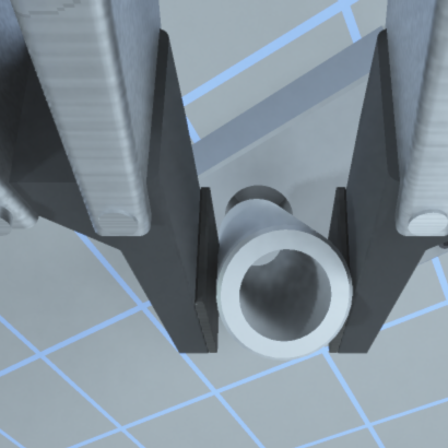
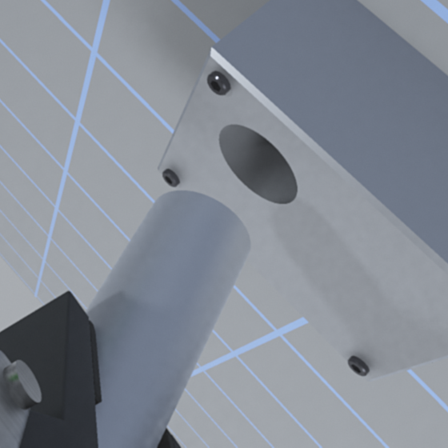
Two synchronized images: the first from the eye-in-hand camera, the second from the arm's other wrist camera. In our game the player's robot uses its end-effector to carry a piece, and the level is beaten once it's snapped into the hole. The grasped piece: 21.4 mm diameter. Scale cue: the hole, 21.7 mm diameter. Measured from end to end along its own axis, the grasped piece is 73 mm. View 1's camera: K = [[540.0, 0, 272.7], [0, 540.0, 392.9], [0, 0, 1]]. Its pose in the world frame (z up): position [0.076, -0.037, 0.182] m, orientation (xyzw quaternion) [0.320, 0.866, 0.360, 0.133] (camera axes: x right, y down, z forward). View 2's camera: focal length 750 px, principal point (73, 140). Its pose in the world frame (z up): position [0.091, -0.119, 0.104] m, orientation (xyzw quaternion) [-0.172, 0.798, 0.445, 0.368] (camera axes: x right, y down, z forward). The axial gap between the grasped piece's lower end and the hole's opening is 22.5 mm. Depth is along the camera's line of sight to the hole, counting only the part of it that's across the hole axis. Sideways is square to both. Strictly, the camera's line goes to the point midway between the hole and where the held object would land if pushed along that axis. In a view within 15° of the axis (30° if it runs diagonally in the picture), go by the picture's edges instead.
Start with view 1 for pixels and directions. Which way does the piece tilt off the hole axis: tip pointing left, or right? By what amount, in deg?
4° left
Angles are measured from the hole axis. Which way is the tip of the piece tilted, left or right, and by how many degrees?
Left, 4 degrees
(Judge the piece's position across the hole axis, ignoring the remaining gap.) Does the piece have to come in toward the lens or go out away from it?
out
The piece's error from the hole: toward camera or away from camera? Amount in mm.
Toward camera, 5.3 mm.
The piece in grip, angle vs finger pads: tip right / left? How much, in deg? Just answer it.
5° left
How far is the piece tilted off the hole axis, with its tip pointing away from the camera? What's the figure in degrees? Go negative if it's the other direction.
23
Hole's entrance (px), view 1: (259, 218)
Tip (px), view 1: (256, 239)
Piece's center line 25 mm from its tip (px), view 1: (263, 252)
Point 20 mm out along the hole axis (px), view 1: (257, 251)
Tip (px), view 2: (199, 230)
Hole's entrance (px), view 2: (256, 164)
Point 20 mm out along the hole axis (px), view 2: (193, 221)
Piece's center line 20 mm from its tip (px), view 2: (158, 304)
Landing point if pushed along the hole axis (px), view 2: (272, 164)
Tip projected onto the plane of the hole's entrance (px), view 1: (258, 202)
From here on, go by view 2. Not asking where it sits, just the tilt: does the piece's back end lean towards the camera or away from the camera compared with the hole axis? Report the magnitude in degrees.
18° towards
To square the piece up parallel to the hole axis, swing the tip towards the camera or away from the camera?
Towards
